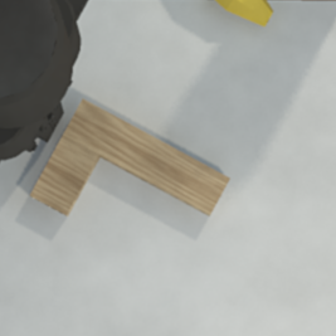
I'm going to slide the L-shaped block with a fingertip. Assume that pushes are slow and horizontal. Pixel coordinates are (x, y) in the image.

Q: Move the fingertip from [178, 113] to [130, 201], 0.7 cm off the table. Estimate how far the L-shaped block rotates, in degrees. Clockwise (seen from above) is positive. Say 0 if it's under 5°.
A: 30

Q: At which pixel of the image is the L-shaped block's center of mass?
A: [122, 163]

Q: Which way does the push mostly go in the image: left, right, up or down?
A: down
